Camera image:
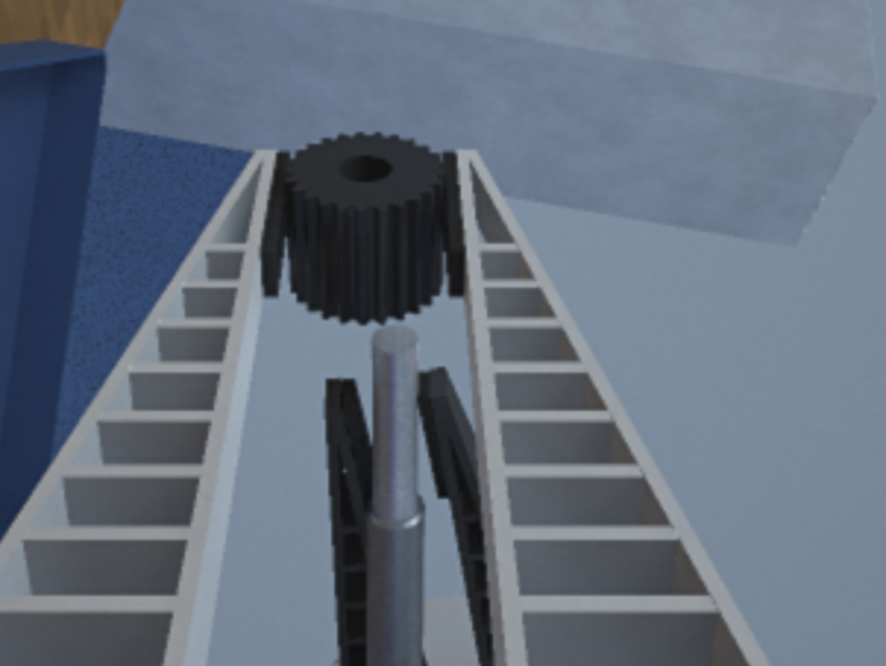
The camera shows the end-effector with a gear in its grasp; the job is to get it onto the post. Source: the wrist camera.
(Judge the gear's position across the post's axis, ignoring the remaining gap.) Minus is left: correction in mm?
4.4 mm
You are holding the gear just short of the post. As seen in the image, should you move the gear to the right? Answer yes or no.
Yes
